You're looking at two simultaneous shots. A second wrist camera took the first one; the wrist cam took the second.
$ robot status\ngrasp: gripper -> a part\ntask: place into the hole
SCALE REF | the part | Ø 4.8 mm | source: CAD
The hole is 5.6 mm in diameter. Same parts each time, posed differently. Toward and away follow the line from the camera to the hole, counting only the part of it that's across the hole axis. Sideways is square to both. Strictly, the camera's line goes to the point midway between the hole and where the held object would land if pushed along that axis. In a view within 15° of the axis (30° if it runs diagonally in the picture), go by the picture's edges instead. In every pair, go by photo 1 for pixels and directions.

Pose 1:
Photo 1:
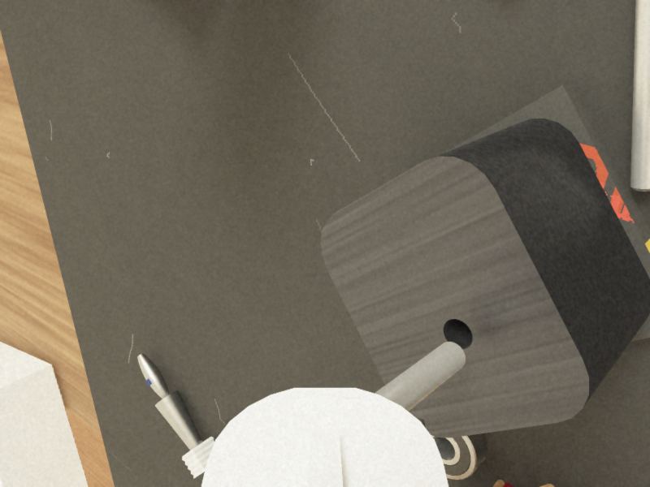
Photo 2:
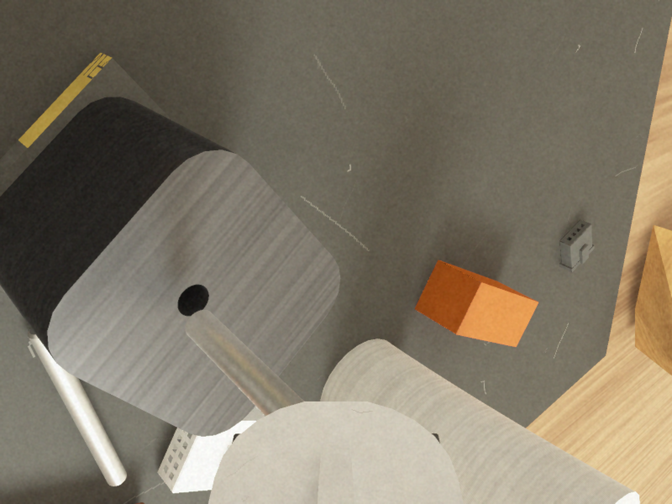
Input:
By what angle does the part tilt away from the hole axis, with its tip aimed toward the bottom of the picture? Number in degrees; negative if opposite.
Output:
2.1
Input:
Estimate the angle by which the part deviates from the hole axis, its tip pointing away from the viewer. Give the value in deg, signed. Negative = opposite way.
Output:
3.0
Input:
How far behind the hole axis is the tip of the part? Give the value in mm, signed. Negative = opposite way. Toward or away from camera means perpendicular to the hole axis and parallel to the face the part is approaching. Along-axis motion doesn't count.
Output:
-1.3

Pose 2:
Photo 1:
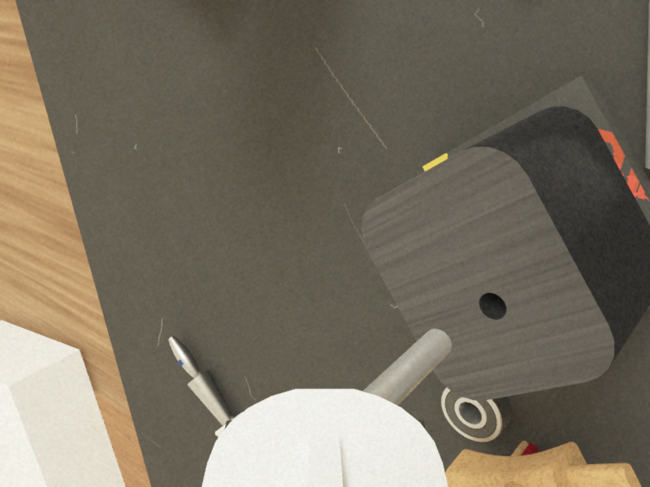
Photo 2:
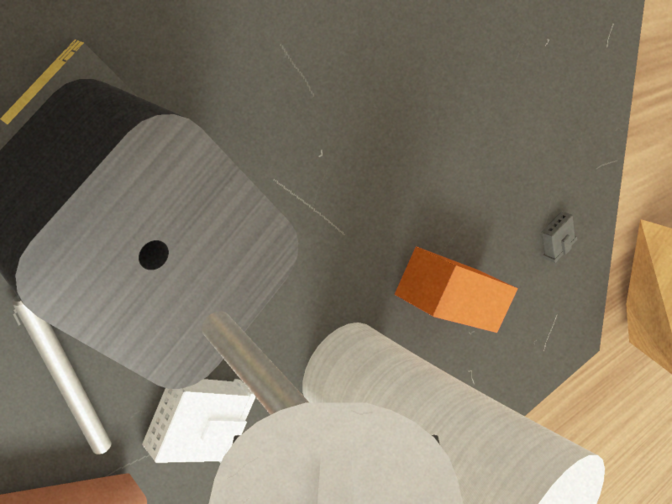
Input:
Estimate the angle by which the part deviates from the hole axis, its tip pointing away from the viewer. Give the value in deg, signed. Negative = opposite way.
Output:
5.5
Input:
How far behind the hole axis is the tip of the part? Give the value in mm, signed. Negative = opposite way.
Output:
-3.0

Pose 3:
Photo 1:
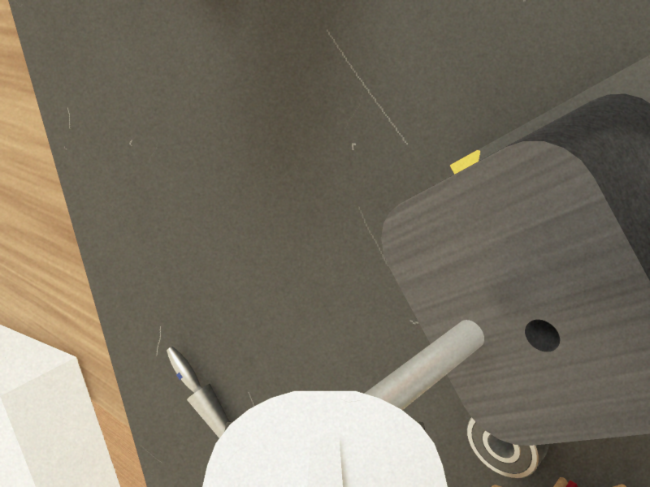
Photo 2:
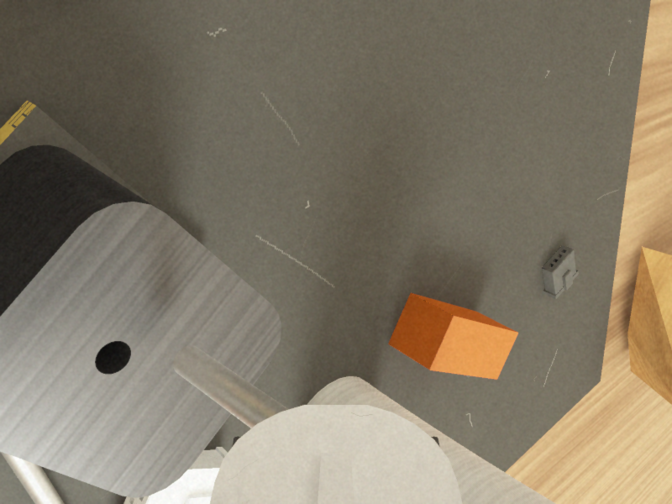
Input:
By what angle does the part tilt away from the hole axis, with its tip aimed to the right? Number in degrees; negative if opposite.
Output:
3.6
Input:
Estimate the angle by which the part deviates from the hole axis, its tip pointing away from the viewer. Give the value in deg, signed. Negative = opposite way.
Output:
-3.7

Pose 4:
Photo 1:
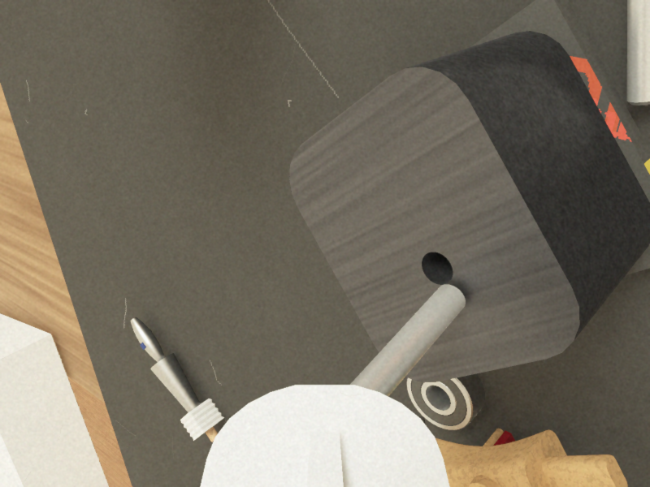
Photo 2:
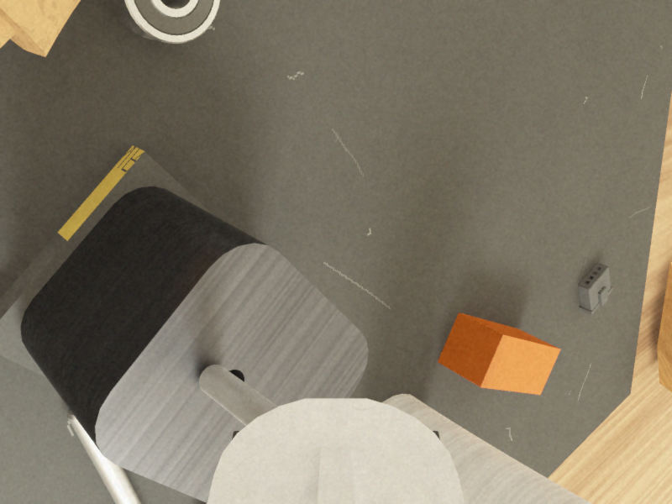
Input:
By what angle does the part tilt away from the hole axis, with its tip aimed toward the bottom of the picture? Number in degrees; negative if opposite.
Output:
-6.3
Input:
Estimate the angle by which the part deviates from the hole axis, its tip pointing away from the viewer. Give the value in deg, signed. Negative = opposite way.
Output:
-5.3

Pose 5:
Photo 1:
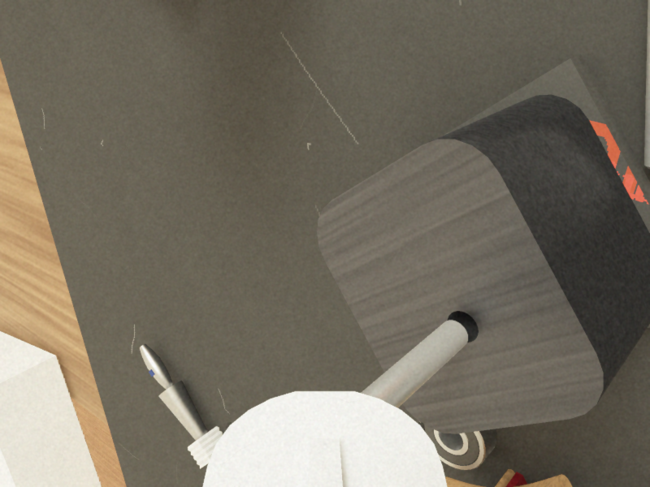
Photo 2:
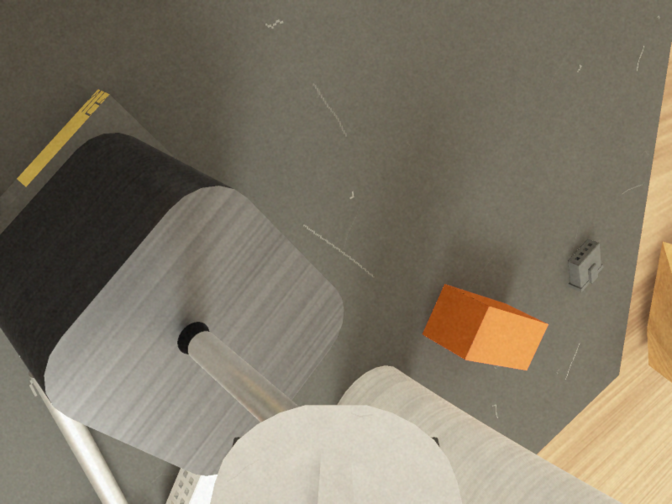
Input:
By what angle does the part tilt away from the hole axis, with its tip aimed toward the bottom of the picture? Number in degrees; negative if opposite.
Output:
0.0
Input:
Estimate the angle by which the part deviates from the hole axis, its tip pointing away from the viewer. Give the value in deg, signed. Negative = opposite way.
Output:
0.0
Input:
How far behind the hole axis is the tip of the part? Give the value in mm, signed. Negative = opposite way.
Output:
0.0

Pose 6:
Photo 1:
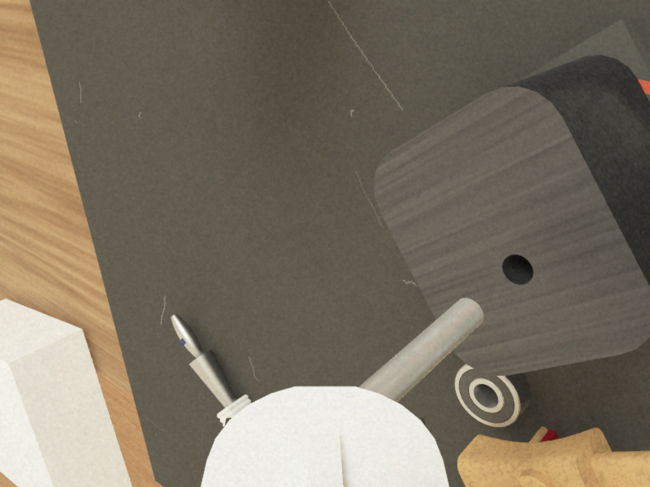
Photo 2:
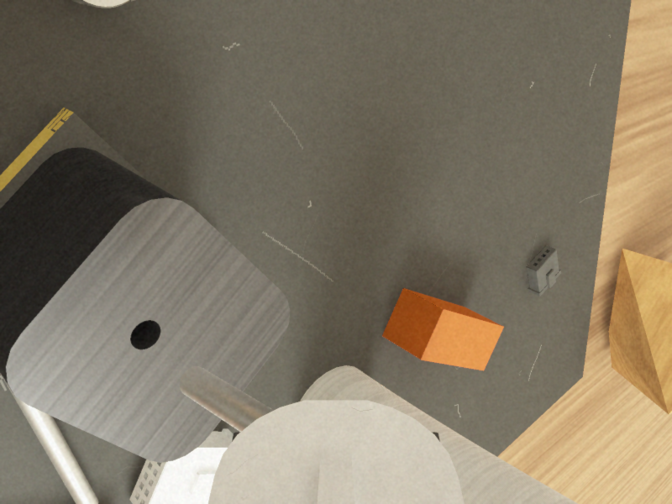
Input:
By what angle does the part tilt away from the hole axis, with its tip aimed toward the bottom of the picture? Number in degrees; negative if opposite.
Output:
-1.6
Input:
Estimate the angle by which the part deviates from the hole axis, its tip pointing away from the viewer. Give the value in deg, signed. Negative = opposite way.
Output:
-8.4
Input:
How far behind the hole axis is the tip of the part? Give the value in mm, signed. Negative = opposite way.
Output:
-0.1
